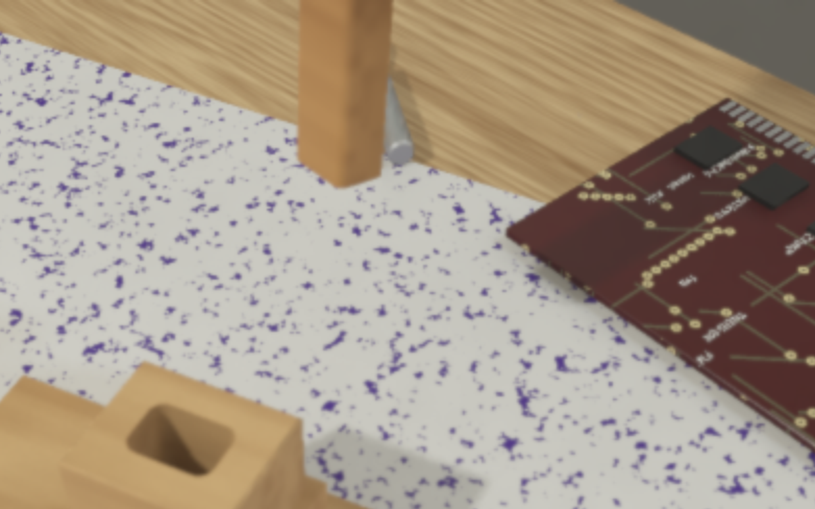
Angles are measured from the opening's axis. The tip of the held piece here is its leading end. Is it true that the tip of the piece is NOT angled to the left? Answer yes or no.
no

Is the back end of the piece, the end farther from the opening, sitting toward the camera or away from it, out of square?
Away from it

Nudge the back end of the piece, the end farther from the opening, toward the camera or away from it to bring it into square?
Toward the camera

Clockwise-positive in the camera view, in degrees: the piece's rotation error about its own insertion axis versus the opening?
28°

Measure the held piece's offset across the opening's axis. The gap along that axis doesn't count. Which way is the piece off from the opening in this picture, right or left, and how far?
Right, 21.5 mm

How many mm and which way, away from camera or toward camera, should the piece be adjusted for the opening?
34.7 mm toward the camera.

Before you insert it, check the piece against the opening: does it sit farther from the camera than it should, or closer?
Farther
